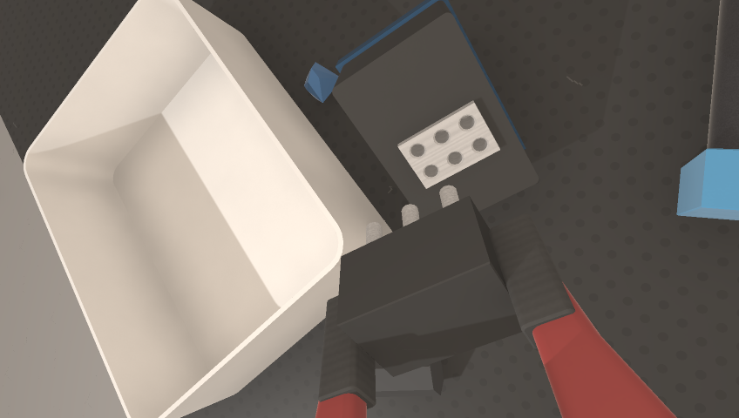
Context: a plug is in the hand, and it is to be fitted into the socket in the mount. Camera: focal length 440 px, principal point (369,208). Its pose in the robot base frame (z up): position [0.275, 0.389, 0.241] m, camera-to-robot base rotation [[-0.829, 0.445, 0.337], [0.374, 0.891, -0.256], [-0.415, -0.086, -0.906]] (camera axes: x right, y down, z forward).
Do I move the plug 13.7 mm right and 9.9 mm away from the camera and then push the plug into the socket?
No. Tilt the plug's tail end 3° left and 7° toward the camera, pivoting on its leading end. Then make that move, and push it straight in.
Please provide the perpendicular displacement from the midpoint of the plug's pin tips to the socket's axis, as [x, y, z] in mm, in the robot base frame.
[-9.0, 10.7, -9.5]
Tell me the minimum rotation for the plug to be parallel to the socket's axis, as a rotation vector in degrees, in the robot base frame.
[7, 0, 0]
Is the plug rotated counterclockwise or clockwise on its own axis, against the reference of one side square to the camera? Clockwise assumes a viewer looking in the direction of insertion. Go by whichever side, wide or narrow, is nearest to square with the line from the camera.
Counterclockwise
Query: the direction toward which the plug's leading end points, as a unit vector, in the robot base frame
[0.00, -0.75, -0.66]
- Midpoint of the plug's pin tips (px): (419,224)
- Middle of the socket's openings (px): (448,148)
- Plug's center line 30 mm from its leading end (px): (432,305)
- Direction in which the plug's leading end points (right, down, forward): [-0.01, -0.61, 0.79]
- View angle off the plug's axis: 40°
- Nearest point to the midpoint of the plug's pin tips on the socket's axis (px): (470,245)
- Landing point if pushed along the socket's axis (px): (414,132)
